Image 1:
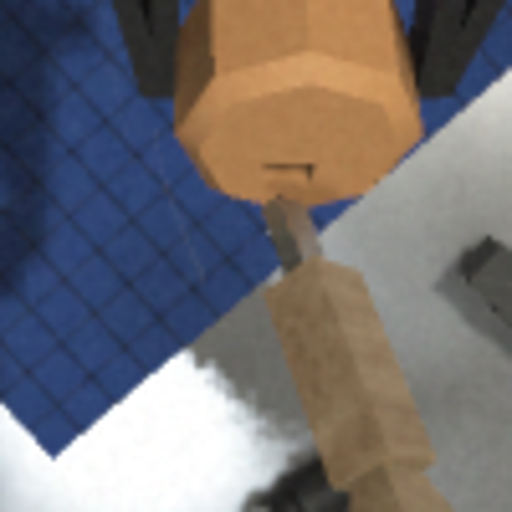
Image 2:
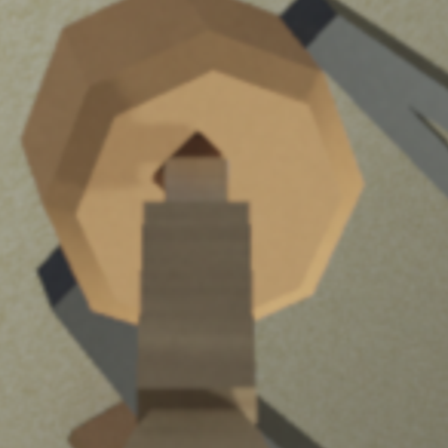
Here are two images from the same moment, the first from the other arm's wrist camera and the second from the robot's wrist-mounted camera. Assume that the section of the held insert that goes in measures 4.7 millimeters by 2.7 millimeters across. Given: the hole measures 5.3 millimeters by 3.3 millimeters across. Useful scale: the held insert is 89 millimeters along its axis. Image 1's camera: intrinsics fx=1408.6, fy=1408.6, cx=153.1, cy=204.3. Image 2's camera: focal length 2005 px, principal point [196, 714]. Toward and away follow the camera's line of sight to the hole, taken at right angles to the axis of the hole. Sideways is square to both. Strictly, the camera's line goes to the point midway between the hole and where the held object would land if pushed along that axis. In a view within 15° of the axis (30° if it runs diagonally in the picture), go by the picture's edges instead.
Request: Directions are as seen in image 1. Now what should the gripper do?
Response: Swing the held insert's tail end 14.4° to the left and 2.9° toward the viewer, pivoting on its leading end. Twist it 43.2° anticlockwise, as seen from its tail end. Shift the held insert 1 mm to the right and 1 mm toward the viewer. Then slide it straight in.
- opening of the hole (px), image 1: [288, 172]
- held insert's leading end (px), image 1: [283, 206]
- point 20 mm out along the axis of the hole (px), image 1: [300, 335]
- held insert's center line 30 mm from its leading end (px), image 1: [380, 463]
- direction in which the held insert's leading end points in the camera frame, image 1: [-0.25, -0.79, 0.55]
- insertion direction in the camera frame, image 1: [0.00, -0.81, 0.59]
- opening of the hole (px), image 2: [187, 166]
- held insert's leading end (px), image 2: [196, 172]
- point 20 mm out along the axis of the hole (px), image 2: [243, 276]
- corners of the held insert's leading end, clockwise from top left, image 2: [164, 156], [228, 156], [227, 188], [165, 188]
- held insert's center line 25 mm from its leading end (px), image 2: [196, 374]
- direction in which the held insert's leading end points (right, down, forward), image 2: [0.00, -0.73, 0.69]
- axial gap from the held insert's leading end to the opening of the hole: 4 mm
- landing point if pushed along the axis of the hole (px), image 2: [186, 153]
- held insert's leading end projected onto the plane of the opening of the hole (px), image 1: [281, 177]
